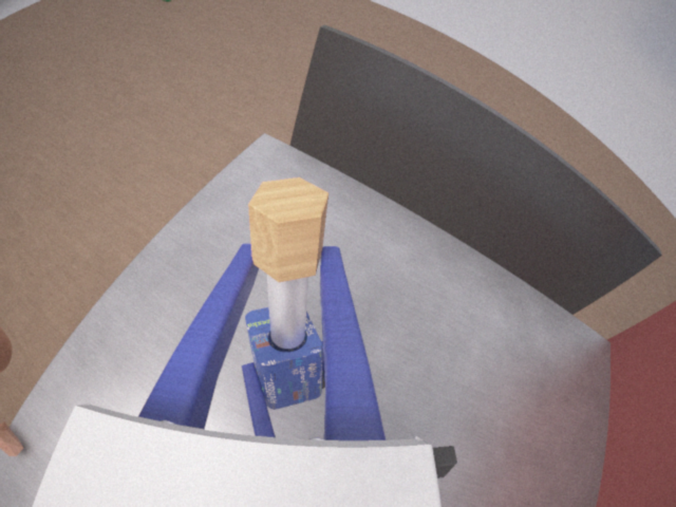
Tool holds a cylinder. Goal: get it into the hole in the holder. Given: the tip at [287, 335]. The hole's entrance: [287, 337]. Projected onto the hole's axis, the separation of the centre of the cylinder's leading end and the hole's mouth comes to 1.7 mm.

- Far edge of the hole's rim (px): [286, 322]
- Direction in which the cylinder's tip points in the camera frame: [-0.10, 0.72, 0.69]
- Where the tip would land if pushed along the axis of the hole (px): [287, 337]
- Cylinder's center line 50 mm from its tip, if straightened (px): [282, 269]
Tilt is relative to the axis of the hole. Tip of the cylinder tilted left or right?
Left
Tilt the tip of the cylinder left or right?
Right
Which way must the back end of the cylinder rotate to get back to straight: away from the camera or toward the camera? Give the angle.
Away from the camera, 10°
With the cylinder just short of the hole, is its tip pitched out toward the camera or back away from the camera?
Back away from the camera
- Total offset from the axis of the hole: 1 mm
